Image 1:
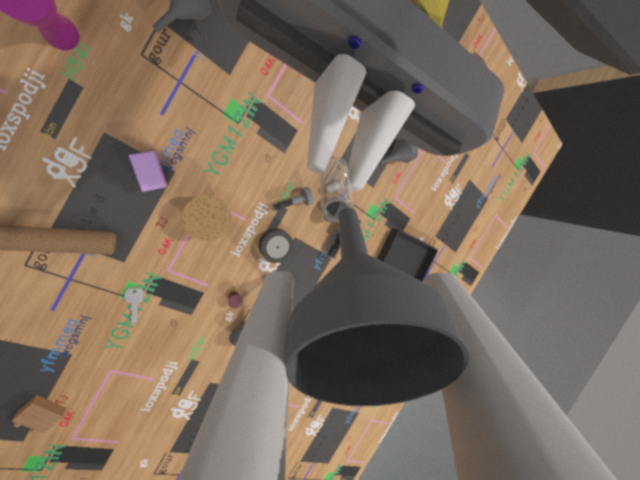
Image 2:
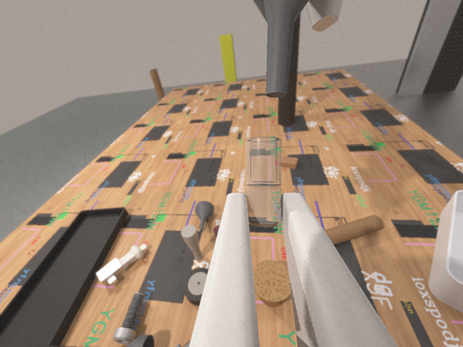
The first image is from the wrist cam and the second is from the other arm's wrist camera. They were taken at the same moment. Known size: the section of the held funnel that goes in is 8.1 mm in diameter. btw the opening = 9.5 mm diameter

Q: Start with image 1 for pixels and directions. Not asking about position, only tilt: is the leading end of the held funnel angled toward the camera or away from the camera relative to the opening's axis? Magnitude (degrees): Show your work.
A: If it were straight, the held funnel would be seen about 43° from end-on
It's seen about 36° from end-on
Its back end leans 43 - 36 = 7° toward the camera, so its leading end points away from the camera
Answer: away, 7°
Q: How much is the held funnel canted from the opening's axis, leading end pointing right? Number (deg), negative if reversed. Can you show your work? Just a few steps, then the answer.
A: Leading end at x=347, y=215
50 mm back along its center line: x=371, y=356
If it were straight, that would be at x=366, y=368
The difference has a component of 6.0 px right
At about 4.74 px/mm, that's 6.0 / 4.74 = 1.3 mm
Its back end leans asin(1.3 / 50) = 1° that way, so its leading end points left
Answer: -1
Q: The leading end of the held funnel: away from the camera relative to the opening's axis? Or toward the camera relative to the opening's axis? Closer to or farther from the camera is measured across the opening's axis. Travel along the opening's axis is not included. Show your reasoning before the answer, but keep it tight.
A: Image 1: leading end at x=347, y=215, opening at x=337, y=210
Image 2: leading end at x=275, y=95, opening at x=263, y=139
Let g be the gap along the axis, d the offset away from image 1's camera, and s the offset to the right in image 1
s ≈ 3.5 mm
In image 1 it looks 2.0 mm out along the axis: 0.66 g + 0.75 d - 0.02 s = 2.0
In image 2 it looks 14.1 mm out along the axis: 0.99 g - 0.1 d + 0.11 s = 14.1
Solving: g = 13.0 mm, d = -8.7 mm
Answer: toward
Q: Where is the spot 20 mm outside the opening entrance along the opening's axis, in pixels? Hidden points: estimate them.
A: x=340, y=248
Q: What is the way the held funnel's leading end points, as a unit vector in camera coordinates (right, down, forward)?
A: [0.00, -0.65, 0.76]
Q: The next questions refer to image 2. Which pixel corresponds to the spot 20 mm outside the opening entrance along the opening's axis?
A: x=263, y=84
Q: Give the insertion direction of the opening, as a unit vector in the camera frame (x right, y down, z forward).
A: [0.00, 1.00, 0.00]
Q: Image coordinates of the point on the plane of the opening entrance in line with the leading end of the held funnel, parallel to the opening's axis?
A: x=276, y=135
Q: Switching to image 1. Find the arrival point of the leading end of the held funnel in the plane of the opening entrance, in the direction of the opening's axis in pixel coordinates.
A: x=344, y=192
